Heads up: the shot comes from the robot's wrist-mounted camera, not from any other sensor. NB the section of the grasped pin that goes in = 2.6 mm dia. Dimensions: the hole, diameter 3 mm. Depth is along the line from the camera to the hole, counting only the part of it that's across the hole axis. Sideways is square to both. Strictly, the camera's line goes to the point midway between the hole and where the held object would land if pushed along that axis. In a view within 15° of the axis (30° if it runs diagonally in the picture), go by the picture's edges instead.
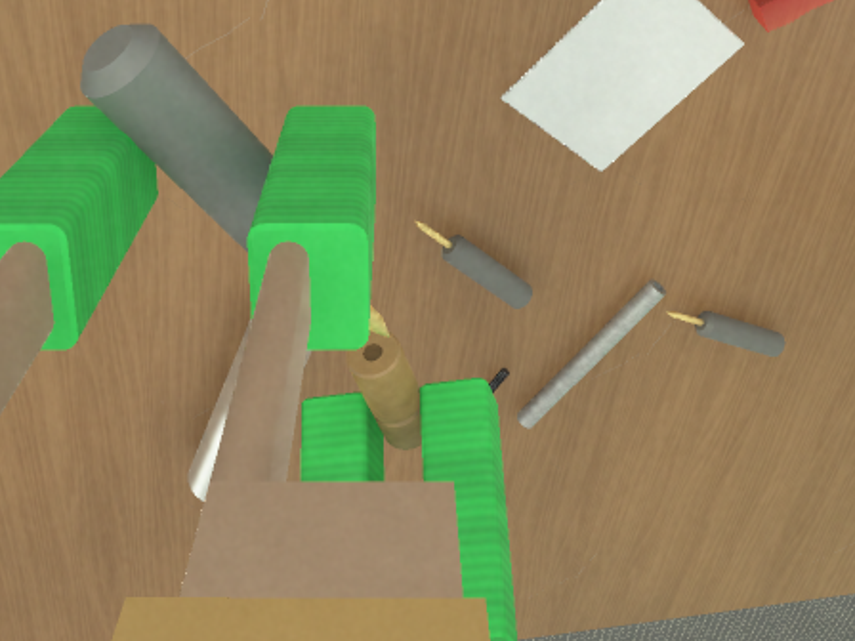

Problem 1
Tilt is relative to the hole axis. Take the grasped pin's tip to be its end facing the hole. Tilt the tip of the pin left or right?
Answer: Left
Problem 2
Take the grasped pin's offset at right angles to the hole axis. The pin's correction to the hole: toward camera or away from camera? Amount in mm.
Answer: Away from camera, 1.7 mm.
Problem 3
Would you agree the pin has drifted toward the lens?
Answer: Yes
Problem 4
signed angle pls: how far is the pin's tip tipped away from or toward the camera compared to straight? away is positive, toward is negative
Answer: -6.7°
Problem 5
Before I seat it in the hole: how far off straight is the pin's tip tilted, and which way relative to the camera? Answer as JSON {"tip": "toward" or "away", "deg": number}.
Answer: {"tip": "toward", "deg": 6.7}
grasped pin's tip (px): (388, 336)
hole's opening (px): (372, 352)
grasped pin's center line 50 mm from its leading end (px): (176, 118)
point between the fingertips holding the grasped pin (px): (221, 154)
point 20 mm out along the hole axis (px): (335, 273)
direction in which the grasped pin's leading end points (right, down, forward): [0.49, 0.59, 0.64]
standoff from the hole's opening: 4.2 mm
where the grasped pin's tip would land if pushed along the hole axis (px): (395, 352)
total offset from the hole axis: 3.5 mm
